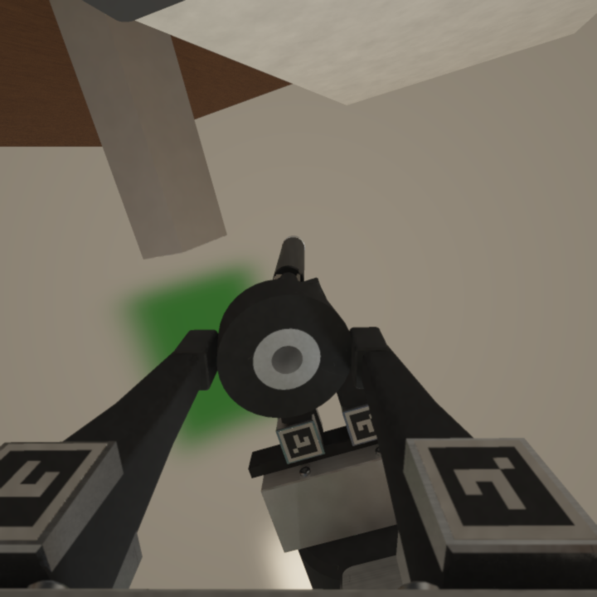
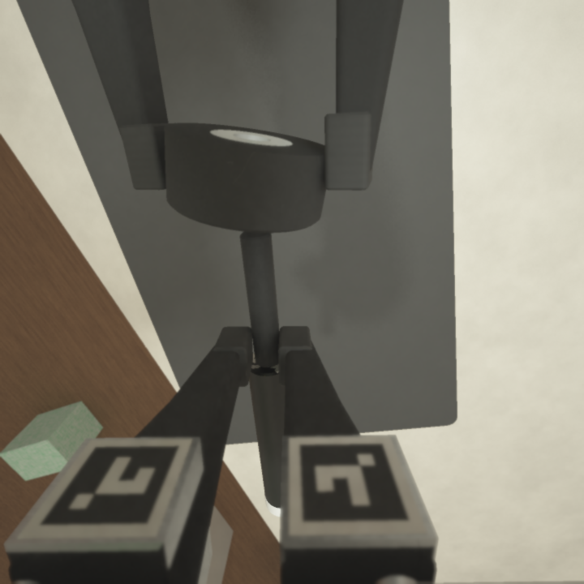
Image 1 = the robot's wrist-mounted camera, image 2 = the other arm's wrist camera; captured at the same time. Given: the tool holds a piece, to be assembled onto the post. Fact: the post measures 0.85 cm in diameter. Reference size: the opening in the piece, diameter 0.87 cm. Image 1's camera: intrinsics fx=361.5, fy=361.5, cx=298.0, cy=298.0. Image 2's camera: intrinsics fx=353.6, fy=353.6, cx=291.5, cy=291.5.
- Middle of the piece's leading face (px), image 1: (279, 335)
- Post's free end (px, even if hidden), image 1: (282, 319)
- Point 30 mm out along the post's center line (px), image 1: (276, 366)
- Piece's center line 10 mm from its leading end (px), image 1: (284, 350)
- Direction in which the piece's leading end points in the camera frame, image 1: [-0.18, -0.32, 0.93]
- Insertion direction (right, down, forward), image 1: [0.02, -0.35, 0.94]
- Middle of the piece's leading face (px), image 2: (246, 206)
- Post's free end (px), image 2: (255, 233)
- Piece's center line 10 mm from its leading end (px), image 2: (249, 164)
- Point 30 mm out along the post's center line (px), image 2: (242, 105)
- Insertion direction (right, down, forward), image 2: [0.05, 0.89, 0.46]
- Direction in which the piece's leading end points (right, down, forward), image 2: [-0.15, 0.86, 0.49]
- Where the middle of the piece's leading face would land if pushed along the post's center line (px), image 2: (249, 235)
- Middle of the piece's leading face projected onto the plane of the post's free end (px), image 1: (280, 325)

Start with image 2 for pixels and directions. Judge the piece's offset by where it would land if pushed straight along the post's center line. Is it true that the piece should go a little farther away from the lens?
Yes

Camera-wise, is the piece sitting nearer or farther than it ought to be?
nearer

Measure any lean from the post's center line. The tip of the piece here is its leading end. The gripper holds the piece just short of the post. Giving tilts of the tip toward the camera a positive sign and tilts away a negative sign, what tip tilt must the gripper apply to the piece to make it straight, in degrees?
+4.0°

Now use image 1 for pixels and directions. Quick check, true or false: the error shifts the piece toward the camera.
False

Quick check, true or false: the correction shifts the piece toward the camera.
True
